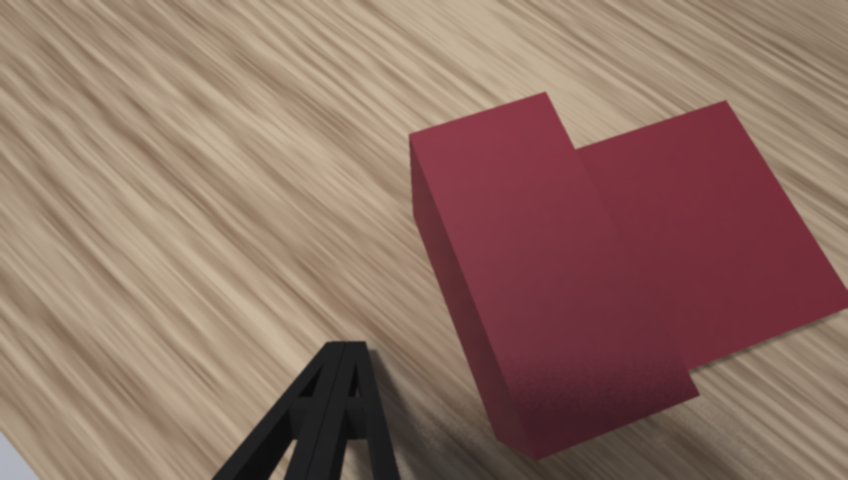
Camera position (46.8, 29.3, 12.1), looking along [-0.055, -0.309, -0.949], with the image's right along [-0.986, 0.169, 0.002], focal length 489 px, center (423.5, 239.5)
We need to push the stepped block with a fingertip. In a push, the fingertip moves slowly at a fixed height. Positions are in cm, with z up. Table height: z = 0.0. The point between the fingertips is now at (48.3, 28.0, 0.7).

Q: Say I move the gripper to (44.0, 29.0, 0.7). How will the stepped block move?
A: It slides, and turns counterclockwise by about 20° (seen from above).
